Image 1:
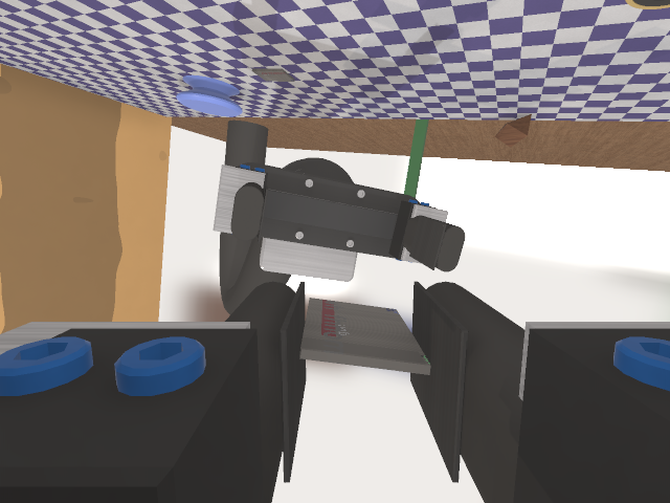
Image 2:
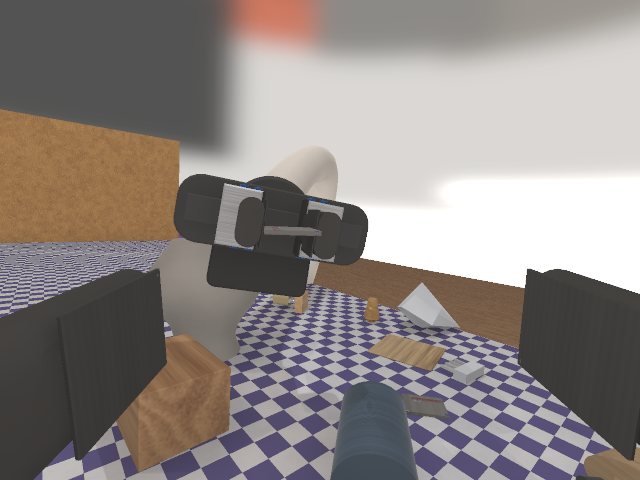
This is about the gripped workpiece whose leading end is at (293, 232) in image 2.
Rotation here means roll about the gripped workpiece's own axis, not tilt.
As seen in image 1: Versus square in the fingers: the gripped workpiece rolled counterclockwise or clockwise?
Clockwise

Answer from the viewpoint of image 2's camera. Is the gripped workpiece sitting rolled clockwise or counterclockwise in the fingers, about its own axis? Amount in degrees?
8° counterclockwise

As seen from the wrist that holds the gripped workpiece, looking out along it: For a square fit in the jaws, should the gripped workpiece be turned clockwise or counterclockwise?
Counterclockwise

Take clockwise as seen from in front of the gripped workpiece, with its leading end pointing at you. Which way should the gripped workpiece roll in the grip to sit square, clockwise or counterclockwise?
Clockwise
